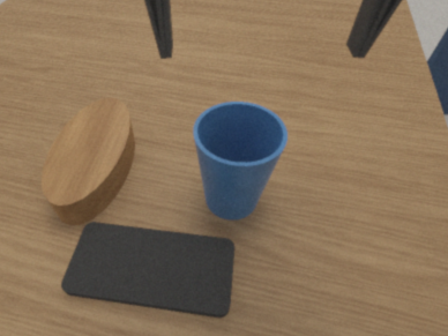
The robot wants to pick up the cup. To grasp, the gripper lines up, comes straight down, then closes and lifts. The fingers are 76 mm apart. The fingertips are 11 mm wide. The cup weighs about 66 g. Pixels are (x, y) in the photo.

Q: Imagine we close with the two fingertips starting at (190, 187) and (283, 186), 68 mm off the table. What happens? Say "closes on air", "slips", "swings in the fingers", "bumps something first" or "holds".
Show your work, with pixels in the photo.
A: Way in: clear.
The fingers overlap it by 27 mm from their tips.
They meet a corner or a slope.
That's too steep for friction to hold.
Answer: slips
